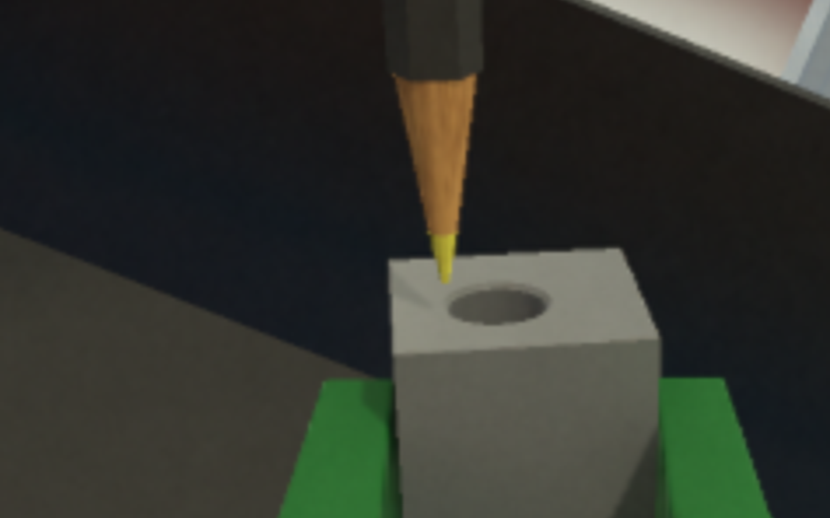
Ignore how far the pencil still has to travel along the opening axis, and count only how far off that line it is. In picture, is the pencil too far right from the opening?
No

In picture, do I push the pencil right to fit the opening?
Yes

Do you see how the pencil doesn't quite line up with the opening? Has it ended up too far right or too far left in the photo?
It's ended up too far left.

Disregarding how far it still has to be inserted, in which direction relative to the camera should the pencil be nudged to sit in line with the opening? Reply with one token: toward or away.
away

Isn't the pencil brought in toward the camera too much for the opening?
Yes
